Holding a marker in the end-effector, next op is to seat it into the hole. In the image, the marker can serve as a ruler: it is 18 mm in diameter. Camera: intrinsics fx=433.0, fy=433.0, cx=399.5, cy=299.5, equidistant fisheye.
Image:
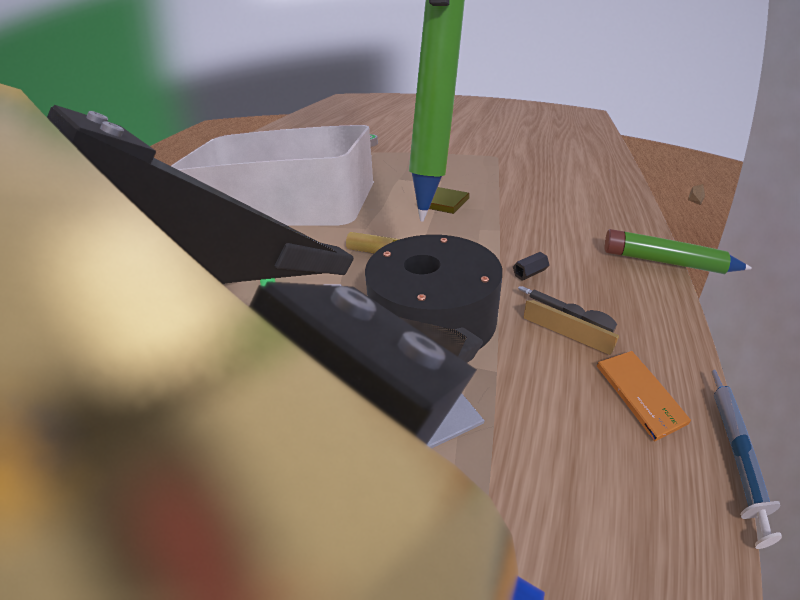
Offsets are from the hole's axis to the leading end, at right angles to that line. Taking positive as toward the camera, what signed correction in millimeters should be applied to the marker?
+1.7 mm
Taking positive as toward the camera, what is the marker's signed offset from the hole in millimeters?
-1.7 mm
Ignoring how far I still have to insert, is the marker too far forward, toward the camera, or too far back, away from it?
It's too far back.
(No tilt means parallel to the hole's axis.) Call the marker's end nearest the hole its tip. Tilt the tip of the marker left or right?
Right
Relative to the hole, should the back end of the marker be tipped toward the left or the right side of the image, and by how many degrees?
Toward the left side, 7 degrees
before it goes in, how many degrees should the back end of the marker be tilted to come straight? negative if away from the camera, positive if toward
+10°
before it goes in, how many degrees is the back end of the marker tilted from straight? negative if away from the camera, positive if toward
-10°
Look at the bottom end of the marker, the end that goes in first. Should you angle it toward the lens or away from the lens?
away
